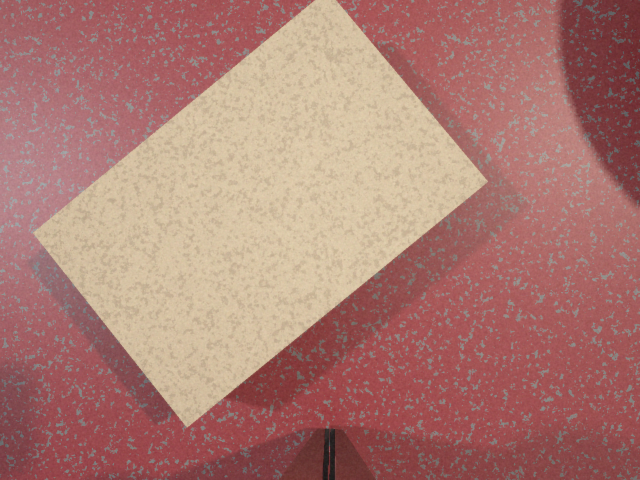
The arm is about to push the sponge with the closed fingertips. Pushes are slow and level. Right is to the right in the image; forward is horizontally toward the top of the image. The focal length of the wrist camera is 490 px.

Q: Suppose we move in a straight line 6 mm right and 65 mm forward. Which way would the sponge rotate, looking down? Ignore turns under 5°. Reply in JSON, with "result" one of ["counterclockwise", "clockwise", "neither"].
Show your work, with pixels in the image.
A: The push goes from (329, 434) to (349, 229).
In the image, it goes mostly up.
The center of mass is at (265, 211). Projected to the push's height, it's at (269, 214).
The push's line passes right of the center of mass.
Pushing up, right of the center of mass, turns it counterclockwise.
Answer: {"result": "counterclockwise"}
